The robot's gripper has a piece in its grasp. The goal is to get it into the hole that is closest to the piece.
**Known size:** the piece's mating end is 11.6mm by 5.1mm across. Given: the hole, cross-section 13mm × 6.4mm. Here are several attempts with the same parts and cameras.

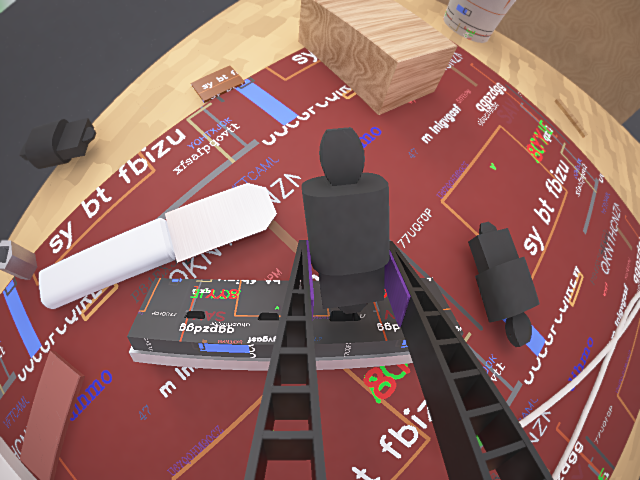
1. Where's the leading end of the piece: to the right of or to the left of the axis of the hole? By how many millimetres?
right, 2.9 mm
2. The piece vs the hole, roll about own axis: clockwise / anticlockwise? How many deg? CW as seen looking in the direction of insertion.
clockwise, 0.7°
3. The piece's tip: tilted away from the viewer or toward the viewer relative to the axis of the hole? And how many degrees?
toward, 3.6°
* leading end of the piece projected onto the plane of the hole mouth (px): (351, 316)

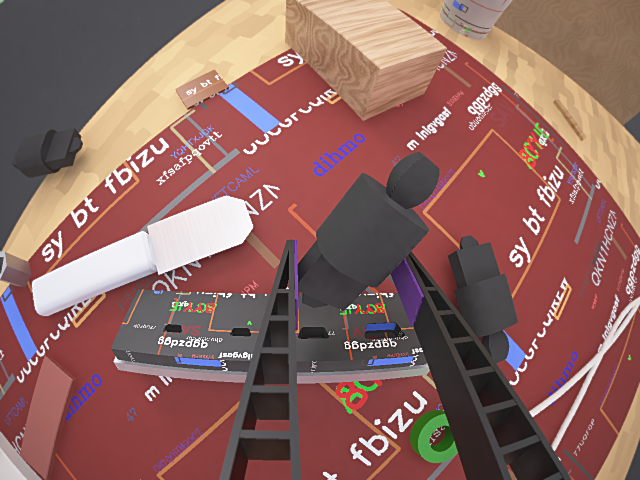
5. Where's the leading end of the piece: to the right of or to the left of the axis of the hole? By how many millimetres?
left, 2.9 mm
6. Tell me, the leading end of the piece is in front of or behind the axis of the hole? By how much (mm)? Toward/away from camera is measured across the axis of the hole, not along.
behind, 2.8 mm
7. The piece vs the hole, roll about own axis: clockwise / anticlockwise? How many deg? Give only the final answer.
anticlockwise, 2.2°
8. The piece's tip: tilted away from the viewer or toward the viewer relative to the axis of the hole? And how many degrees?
toward, 6.7°
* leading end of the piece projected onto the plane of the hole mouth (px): (306, 327)

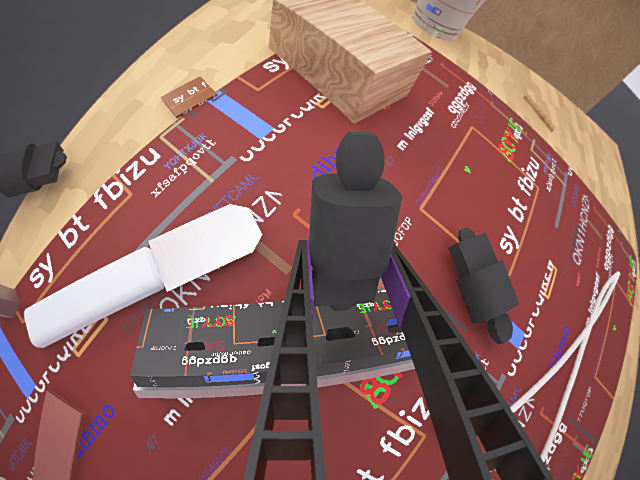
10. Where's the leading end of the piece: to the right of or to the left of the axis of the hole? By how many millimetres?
left, 1.3 mm
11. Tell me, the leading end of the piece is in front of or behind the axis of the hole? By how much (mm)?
behind, 3.2 mm
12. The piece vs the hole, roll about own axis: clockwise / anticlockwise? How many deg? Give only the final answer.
clockwise, 3.3°
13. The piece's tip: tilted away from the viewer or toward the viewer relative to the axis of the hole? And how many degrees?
0.0°
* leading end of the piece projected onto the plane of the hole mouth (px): (337, 327)

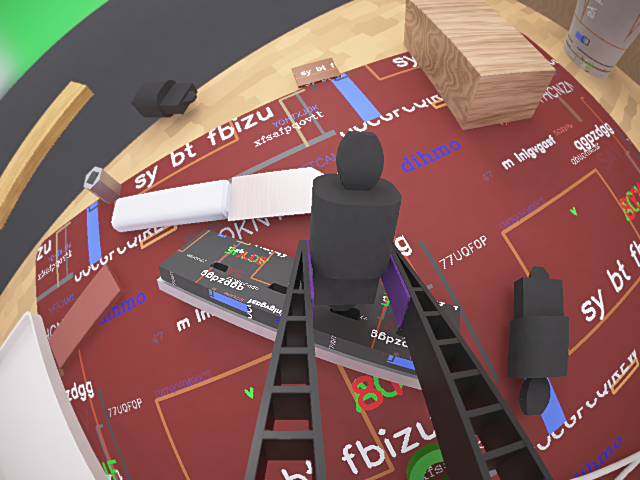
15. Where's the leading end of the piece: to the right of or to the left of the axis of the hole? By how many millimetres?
left, 2.5 mm
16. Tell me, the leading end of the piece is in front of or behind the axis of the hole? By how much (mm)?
behind, 0.4 mm
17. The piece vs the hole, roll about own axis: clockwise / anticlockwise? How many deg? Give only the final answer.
anticlockwise, 24.5°
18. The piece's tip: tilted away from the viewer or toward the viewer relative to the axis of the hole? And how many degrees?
toward, 0.5°
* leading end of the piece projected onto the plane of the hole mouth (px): (340, 309)

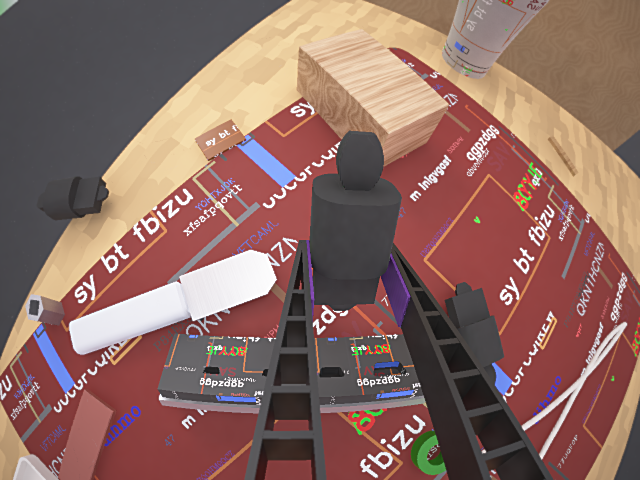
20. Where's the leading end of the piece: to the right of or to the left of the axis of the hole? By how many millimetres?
0.0 mm
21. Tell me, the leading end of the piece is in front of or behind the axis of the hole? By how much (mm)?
0.0 mm
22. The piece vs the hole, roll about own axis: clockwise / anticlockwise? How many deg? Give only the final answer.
0.0°
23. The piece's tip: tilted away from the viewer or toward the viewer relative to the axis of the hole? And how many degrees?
0.0°
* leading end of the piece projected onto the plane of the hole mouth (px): (331, 372)

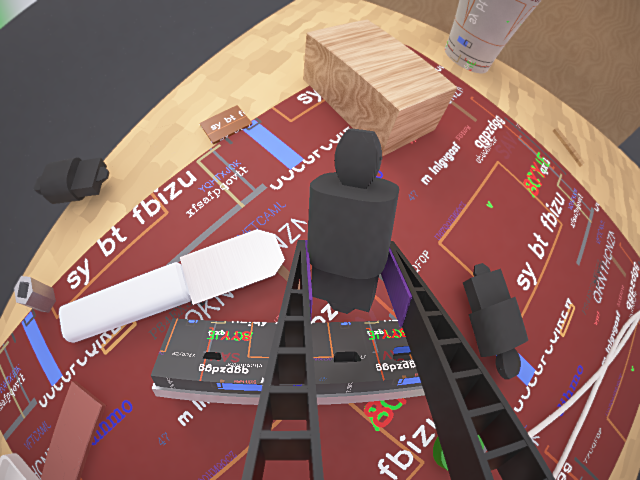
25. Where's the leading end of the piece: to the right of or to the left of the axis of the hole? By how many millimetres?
left, 5.2 mm
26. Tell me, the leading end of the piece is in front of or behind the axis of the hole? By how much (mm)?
behind, 1.1 mm
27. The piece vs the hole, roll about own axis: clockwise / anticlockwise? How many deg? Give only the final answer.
clockwise, 25.5°
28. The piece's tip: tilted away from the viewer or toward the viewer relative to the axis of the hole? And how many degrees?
0.0°
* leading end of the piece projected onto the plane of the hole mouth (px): (335, 353)

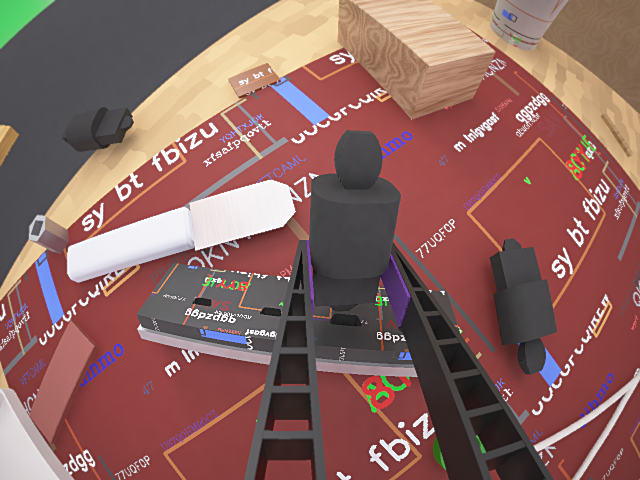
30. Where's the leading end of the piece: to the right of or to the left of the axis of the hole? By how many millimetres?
left, 2.3 mm
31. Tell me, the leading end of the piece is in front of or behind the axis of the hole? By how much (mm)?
behind, 3.1 mm
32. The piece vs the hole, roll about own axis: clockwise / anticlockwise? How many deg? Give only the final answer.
anticlockwise, 12.1°
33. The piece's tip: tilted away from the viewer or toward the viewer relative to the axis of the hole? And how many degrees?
toward, 0.8°
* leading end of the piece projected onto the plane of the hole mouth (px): (341, 313)

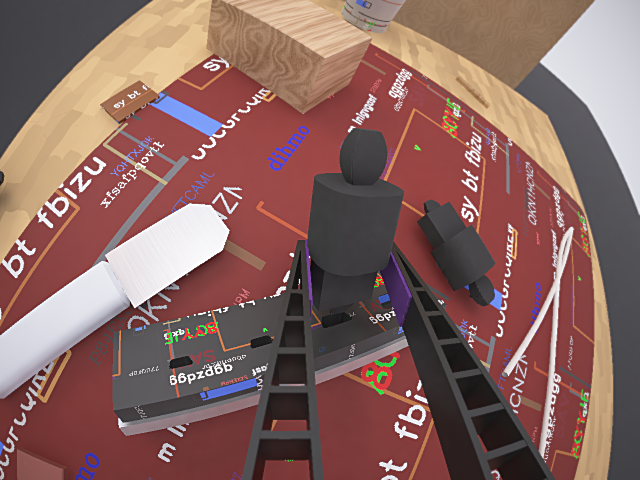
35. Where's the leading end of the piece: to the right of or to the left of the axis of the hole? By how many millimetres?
right, 0.4 mm
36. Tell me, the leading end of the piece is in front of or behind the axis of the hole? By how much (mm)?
behind, 3.1 mm
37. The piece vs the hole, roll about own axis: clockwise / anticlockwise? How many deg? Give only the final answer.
anticlockwise, 0.4°
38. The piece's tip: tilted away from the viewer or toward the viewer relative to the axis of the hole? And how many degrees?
toward, 4.0°
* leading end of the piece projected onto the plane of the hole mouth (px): (336, 313)
